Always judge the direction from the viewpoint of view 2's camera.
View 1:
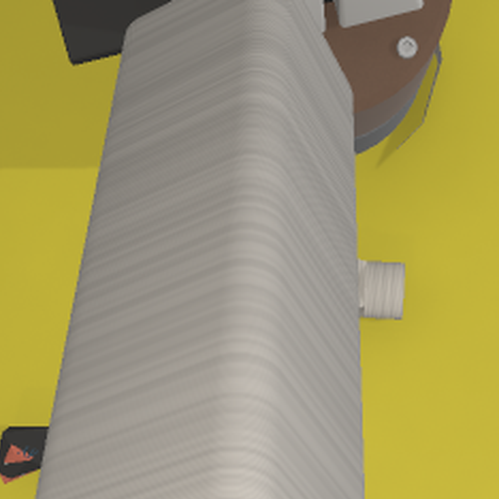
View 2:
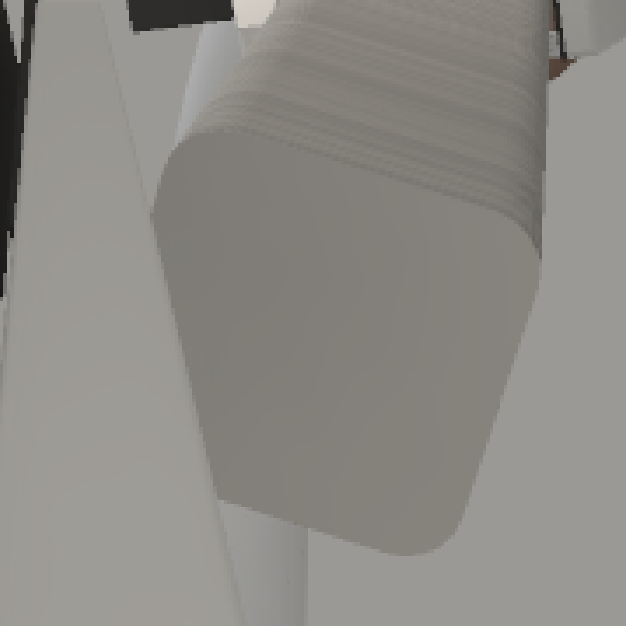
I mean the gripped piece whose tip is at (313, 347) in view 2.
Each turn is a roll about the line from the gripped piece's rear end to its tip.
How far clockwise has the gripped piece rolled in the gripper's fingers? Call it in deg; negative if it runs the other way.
+25

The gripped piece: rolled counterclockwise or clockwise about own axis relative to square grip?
Clockwise
